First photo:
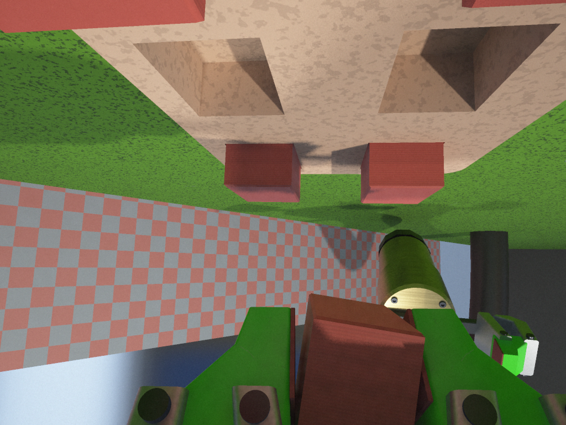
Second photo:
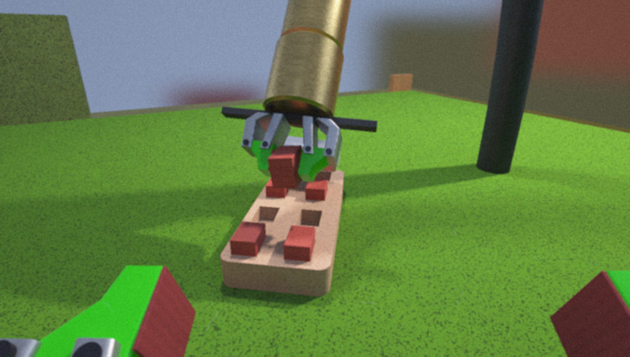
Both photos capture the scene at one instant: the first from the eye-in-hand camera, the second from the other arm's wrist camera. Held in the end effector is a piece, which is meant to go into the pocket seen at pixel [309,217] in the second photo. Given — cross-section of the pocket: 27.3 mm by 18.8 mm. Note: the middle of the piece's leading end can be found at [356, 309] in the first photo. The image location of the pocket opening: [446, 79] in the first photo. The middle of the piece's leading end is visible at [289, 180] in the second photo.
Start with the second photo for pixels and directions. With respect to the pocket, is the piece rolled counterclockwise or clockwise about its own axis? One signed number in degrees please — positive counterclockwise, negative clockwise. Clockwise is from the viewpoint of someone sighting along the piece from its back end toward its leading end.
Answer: -5.2

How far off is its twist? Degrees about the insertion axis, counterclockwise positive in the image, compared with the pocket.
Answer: -5.2

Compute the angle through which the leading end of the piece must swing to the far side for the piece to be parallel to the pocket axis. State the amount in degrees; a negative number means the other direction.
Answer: -0.7

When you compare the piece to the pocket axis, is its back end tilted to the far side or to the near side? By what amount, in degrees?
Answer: 0.7° to the near side

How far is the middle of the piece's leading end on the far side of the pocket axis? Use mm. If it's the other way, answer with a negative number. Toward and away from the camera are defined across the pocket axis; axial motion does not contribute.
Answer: -13

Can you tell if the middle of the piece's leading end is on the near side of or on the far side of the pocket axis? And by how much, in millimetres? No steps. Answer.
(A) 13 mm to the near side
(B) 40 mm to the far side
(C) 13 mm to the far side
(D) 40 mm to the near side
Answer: A

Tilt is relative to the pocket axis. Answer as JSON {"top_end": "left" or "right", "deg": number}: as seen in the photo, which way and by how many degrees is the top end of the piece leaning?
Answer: {"top_end": "left", "deg": 7.6}

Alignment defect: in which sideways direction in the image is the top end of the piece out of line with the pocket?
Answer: Left
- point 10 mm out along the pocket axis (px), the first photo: [448, 138]
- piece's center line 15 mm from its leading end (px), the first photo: [345, 386]
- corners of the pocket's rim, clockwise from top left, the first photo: [404, 30], [561, 23], [475, 111], [377, 113]
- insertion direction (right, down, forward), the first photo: [0.03, -0.99, 0.12]
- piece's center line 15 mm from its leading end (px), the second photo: [286, 162]
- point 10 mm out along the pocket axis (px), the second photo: [309, 207]
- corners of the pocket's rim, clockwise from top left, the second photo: [301, 209], [322, 210], [318, 226], [295, 224]
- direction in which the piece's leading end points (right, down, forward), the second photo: [0.12, 0.91, 0.40]
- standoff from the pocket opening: 40 mm
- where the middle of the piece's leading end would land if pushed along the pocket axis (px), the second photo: [290, 226]
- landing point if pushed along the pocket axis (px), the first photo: [358, 118]
